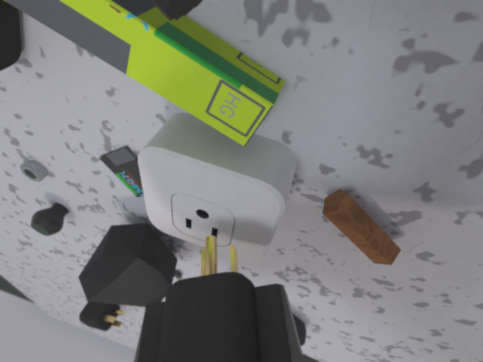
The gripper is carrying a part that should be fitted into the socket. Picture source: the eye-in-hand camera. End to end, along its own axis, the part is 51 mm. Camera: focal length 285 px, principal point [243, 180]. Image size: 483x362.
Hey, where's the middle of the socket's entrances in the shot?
[201, 221]

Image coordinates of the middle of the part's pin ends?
[215, 244]

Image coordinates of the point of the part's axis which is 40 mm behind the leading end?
[216, 353]

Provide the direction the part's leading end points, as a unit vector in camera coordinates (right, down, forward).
[-0.07, -0.76, 0.65]

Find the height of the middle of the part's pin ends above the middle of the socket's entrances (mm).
8 mm

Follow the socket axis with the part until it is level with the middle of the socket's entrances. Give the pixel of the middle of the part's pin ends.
[222, 228]

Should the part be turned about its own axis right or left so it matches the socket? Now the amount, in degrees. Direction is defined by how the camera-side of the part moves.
right, 22°

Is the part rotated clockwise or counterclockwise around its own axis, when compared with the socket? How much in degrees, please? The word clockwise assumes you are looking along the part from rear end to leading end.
counterclockwise, 22°

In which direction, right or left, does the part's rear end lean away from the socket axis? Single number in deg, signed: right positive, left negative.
21
